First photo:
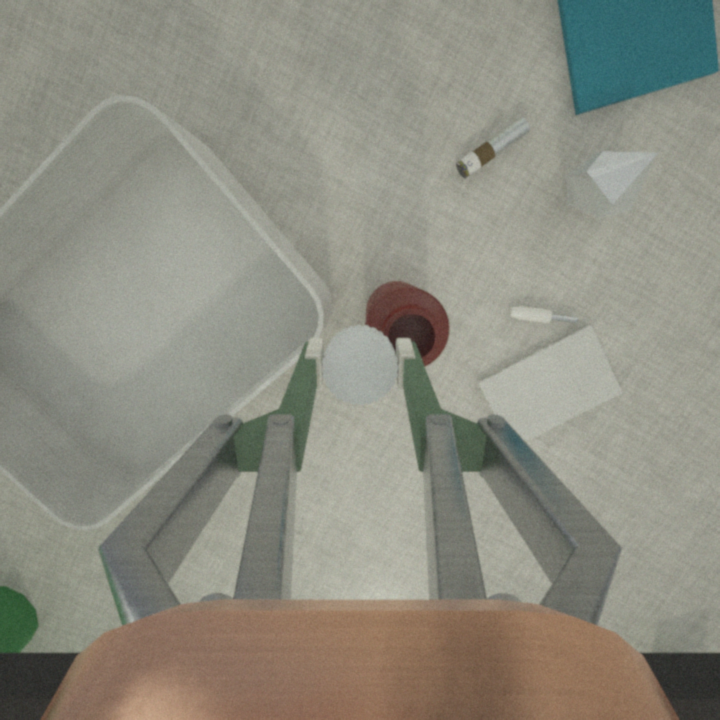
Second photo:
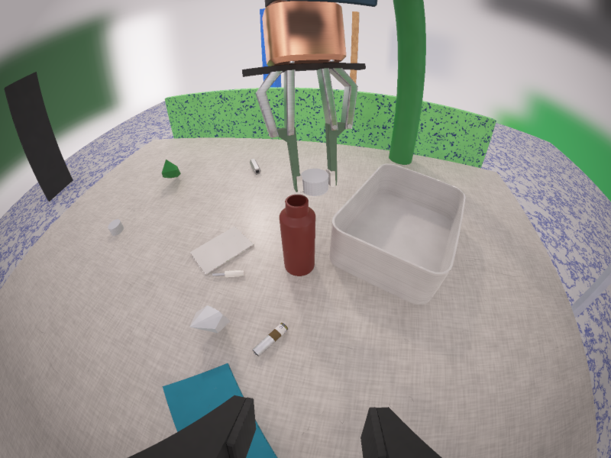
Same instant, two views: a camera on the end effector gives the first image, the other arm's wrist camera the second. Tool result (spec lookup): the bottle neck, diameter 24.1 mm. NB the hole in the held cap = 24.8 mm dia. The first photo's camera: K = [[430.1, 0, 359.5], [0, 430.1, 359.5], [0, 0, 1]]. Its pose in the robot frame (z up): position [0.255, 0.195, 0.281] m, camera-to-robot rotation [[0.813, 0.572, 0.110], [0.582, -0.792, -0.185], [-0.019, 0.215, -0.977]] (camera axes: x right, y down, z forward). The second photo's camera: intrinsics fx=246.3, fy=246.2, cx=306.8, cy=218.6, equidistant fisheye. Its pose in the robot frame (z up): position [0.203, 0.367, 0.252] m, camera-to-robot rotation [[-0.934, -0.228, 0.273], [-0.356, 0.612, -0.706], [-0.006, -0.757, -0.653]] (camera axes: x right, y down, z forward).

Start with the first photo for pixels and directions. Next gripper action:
Shift the held cap 21 mm right and 8 mm up in the image. Then push it straight on.
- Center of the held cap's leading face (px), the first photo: [360, 359]
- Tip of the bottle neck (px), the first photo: [411, 337]
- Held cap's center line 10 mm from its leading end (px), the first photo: [360, 364]
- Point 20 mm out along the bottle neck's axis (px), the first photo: [416, 346]
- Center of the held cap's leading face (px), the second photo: [314, 188]
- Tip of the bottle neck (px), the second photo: [296, 200]
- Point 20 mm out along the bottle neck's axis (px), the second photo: [296, 184]
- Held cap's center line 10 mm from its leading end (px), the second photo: [314, 180]
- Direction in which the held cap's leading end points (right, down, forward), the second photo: [0.02, 0.74, 0.67]
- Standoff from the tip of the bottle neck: 6 mm
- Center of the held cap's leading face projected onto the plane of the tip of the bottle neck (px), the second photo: [314, 192]
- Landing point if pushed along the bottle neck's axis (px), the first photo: [360, 356]

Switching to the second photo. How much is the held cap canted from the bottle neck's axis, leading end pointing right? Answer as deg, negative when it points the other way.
1

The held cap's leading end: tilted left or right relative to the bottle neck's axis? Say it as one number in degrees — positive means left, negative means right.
-1
